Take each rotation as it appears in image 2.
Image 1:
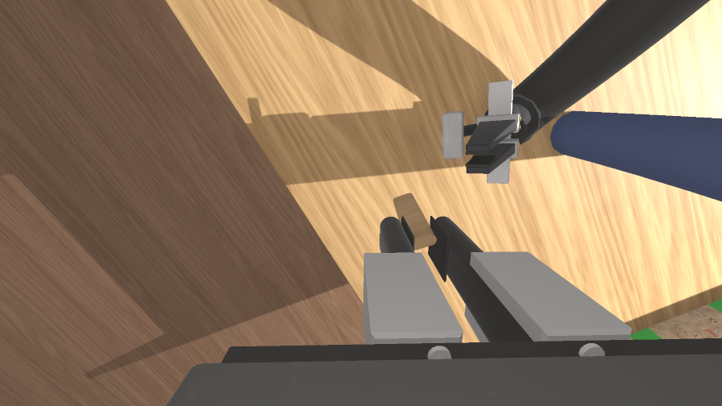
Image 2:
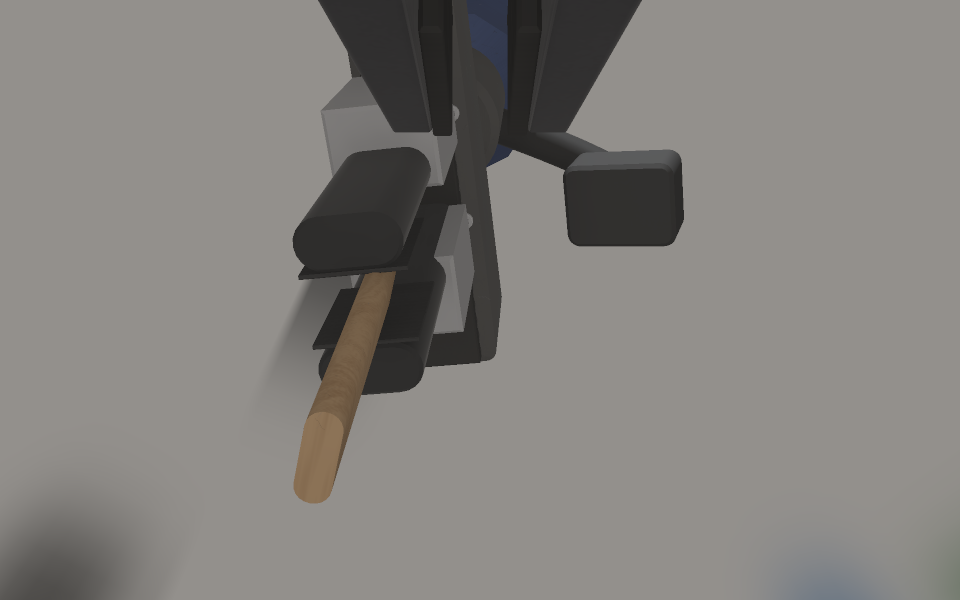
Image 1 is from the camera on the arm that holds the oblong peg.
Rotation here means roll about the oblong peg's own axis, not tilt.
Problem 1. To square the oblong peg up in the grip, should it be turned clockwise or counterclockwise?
Counterclockwise
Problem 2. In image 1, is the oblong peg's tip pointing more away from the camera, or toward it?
Away
